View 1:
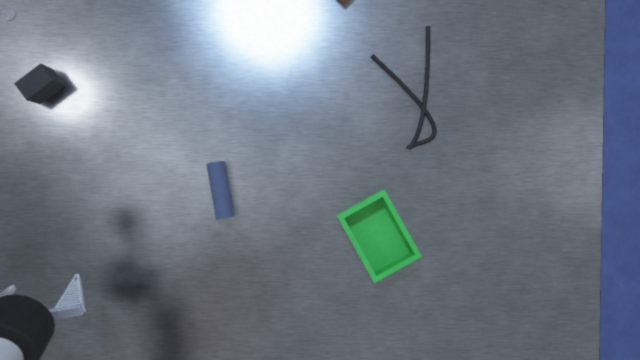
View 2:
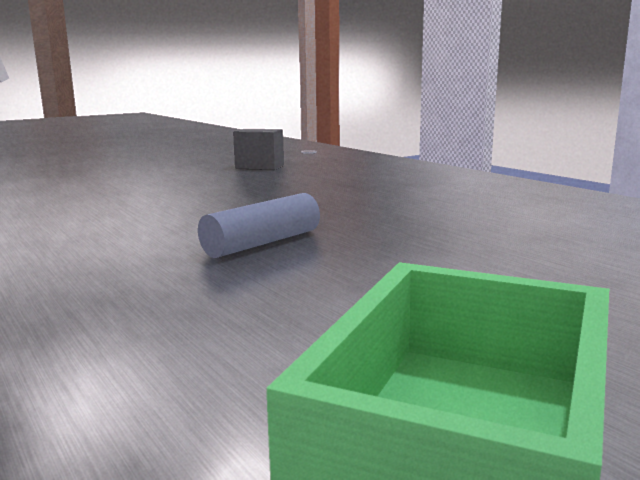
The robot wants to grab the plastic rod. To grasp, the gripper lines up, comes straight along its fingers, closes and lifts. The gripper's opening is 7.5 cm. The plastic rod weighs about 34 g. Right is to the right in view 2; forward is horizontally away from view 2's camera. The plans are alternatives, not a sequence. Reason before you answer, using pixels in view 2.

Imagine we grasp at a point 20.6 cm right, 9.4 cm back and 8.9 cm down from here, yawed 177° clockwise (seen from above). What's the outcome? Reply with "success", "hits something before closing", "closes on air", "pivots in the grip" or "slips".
Open fingertips: (223, 219) and (308, 239)
Their height above the table: 0.9 cm
Way in: clear.
The fingers overlap it by 1.9 cm from their tips.
Width at the pads: 2.5 cm
Once gripped, the pads press on it head-on.
Weight: about 34 g
Center of mass: (261, 223)
The pads can hold that.
Answer: success

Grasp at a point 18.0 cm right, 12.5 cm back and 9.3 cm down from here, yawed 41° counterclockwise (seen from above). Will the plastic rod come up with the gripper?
Open fingertips: (148, 250) and (279, 251)
Their height above the table: 0.5 cm
Way in: clear.
The fingers overlap it by 1.4 cm from their tips.
They only catch its edge, so the first finger pushes it aside.
Answer: No.

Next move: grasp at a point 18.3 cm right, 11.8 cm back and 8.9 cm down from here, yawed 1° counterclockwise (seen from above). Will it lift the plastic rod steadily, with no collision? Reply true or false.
Open fingertips: (183, 230) and (264, 254)
Their height above the table: 0.8 cm
Way in: clear.
The fingers overlap it by 1.8 cm from their tips.
Width at the pads: 2.5 cm
Once gripped, the pads press on it head-on.
Weight: about 34 g
Center of mass: (261, 223)
The pads can hold that.
Answer: true
